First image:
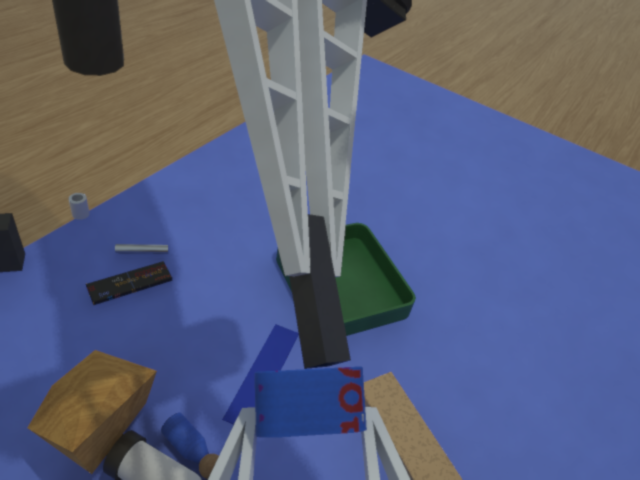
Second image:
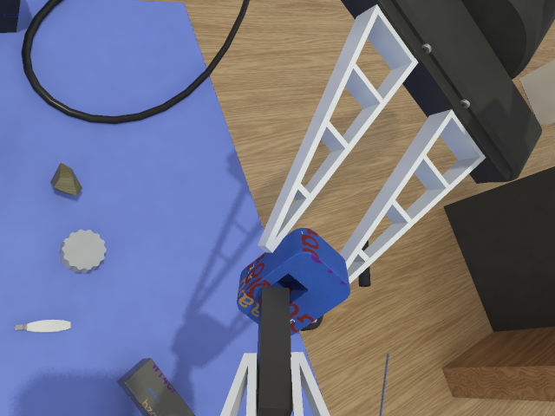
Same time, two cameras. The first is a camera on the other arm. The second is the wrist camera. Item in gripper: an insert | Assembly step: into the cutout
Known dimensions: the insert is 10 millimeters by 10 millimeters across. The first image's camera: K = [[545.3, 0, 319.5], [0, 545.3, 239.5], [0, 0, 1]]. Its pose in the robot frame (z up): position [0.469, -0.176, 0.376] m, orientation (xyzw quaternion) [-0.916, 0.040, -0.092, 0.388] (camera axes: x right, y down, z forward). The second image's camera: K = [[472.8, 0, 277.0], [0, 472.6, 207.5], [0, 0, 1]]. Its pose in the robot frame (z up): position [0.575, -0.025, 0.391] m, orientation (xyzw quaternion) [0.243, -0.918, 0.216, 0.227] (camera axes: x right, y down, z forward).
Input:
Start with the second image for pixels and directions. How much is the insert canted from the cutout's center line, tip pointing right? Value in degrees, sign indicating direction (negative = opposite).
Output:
-1
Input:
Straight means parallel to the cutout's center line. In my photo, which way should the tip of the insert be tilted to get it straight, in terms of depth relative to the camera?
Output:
Away from the camera
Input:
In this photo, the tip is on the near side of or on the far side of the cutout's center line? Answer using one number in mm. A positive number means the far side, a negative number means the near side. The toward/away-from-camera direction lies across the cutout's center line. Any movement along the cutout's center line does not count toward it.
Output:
1.9
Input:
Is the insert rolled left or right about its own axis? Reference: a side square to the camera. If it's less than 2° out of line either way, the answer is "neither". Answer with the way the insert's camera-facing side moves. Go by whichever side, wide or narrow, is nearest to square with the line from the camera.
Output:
right
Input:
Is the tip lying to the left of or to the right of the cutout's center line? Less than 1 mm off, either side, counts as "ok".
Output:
left
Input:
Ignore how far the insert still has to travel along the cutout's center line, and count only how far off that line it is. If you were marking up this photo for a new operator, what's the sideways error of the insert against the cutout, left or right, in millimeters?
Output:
Left, 5.1 mm
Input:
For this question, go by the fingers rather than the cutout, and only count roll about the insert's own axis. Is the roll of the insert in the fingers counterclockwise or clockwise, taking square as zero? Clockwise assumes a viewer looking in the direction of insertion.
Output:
clockwise
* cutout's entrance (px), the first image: (321, 368)
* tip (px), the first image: (327, 364)
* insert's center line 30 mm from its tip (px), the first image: (310, 268)
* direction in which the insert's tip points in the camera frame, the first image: [0.17, 0.94, -0.31]
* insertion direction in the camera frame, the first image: [0.05, 0.97, -0.23]
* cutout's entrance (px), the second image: (287, 290)
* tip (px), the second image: (274, 295)
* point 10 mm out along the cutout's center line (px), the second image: (287, 308)
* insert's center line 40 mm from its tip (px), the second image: (273, 397)
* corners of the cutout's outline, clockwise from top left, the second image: (266, 289), (288, 273), (308, 290), (287, 305)
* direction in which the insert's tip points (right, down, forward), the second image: [0.00, -0.63, 0.77]
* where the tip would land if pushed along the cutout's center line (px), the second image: (274, 293)
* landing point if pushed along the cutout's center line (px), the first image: (327, 368)
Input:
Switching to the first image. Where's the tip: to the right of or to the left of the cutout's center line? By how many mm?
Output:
right, 1.8 mm
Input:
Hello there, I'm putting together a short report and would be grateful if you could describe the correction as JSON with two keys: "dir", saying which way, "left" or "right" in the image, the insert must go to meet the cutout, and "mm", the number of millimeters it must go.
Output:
{"dir": "left", "mm": 1.8}
